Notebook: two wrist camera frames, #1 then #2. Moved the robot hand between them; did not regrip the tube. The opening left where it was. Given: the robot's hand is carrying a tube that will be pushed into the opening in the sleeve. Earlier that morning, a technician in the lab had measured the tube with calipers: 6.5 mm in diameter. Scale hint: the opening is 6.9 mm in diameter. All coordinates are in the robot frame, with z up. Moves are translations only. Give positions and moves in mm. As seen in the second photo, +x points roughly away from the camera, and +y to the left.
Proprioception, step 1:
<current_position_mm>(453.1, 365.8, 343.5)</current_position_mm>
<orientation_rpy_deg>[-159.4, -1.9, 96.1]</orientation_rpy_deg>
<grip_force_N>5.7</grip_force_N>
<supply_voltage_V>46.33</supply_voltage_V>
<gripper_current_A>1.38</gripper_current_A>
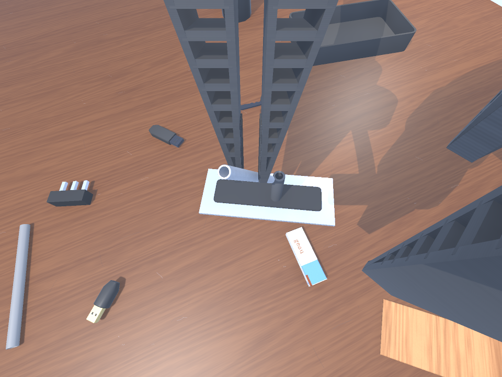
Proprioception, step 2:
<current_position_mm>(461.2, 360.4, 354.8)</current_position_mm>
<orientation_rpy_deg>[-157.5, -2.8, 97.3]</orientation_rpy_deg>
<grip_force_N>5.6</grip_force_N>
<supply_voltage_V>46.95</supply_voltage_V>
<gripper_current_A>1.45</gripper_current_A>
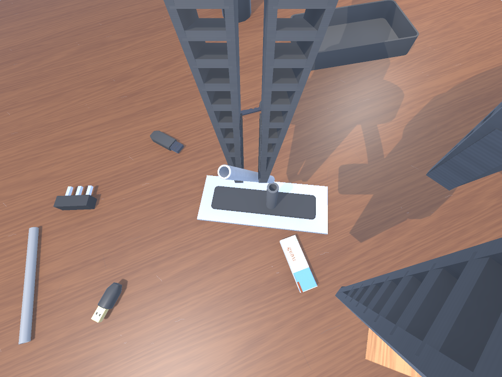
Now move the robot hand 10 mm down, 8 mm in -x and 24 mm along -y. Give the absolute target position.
(453.2, 336.4, 344.8)
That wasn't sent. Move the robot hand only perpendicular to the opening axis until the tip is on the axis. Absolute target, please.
(460.0, 358.1, 354.8)
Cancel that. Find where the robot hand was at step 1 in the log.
(453.1, 365.8, 343.5)
